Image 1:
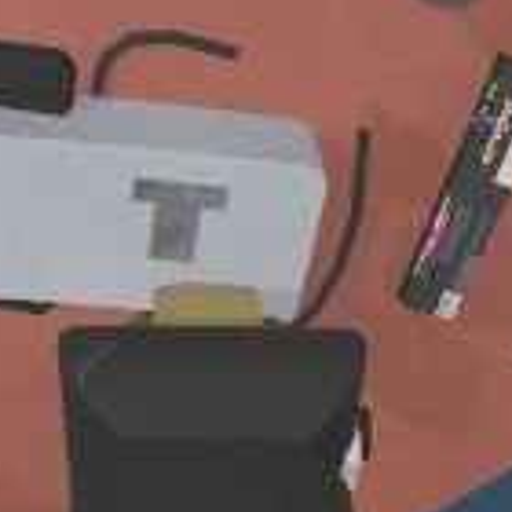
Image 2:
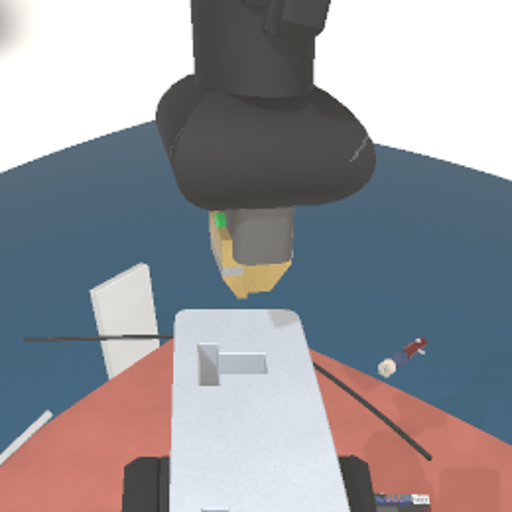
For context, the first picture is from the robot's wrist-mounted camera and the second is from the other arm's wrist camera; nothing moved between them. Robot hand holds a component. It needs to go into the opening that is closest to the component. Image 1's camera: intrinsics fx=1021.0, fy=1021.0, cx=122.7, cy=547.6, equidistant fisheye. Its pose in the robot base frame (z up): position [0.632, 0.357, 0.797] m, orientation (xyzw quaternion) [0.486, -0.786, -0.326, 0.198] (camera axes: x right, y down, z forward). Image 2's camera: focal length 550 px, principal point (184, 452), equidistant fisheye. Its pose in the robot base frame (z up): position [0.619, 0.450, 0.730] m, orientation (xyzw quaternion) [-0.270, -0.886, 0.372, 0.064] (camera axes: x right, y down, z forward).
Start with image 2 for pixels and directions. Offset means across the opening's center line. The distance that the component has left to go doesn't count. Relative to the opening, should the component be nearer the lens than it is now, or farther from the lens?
Nearer

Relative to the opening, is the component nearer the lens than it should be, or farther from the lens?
Farther

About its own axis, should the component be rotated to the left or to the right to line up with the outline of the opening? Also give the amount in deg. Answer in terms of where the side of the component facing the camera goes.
7° left

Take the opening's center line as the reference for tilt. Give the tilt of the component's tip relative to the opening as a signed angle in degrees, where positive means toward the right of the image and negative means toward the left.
+2°

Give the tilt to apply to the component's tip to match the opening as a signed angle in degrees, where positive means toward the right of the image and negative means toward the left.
-2°
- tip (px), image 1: (204, 302)
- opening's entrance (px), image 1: (176, 224)
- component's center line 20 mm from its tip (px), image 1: (207, 394)
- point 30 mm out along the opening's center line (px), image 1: (180, 354)
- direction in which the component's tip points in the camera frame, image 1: [0.04, -0.72, 0.69]
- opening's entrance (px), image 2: (233, 362)
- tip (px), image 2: (251, 288)
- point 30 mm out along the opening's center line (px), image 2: (239, 216)
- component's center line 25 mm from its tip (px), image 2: (252, 157)
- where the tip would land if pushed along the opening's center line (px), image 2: (247, 351)
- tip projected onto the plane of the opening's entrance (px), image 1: (200, 245)

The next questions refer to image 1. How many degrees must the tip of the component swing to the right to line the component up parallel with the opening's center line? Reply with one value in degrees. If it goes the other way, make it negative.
-1
